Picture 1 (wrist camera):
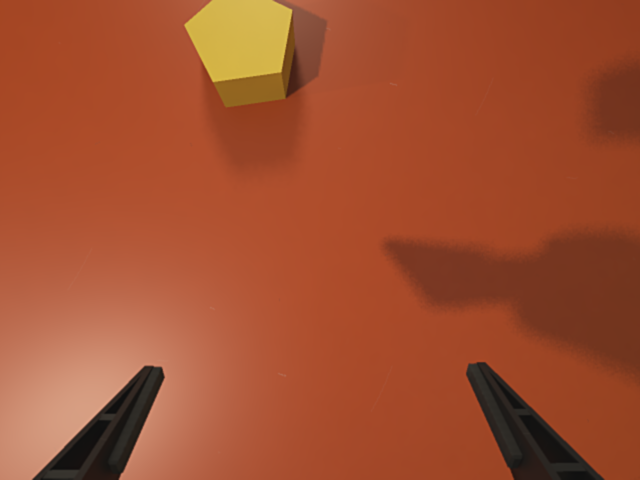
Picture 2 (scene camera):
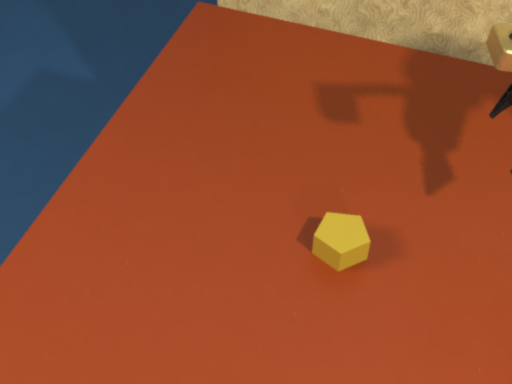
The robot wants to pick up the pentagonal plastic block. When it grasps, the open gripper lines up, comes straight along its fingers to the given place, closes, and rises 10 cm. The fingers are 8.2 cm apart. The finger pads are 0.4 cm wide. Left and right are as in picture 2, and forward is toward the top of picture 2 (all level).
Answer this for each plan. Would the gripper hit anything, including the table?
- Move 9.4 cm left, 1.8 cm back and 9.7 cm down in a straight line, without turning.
No
